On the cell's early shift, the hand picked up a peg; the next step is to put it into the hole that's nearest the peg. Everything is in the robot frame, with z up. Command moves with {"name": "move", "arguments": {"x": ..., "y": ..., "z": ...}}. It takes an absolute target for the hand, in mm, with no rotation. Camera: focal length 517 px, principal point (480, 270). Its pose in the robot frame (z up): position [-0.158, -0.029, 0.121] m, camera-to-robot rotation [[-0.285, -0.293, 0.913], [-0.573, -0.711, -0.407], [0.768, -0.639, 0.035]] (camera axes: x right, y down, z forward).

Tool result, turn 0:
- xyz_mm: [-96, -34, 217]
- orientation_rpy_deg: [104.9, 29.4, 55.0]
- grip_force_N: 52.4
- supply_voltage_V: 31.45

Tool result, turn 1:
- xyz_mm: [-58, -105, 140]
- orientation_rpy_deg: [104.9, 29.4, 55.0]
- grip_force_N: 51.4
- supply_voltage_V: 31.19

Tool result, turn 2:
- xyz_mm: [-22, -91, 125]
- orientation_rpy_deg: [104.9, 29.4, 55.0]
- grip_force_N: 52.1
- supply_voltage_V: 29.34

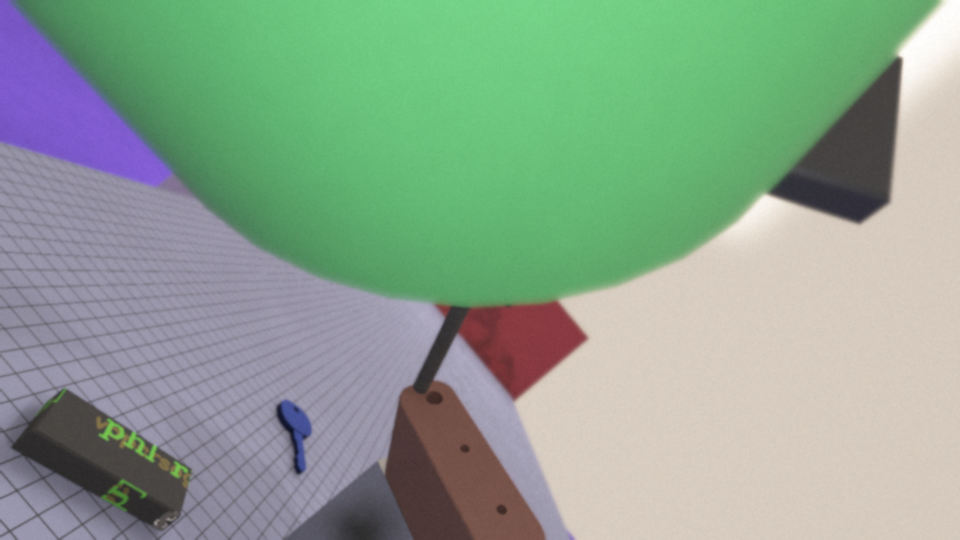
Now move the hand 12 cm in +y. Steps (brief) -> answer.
Now at [-22, -91, 125]
Move by [0, 120, 0]
x: -22 + 0 = -22
y: -91 + 120 = 29
z: 125 + 0 = 125
Final answer: {"name": "move", "arguments": {"x": -22, "y": 29, "z": 125}}
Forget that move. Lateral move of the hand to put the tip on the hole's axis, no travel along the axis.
{"name": "move", "arguments": {"x": -25, "y": -95, "z": 128}}
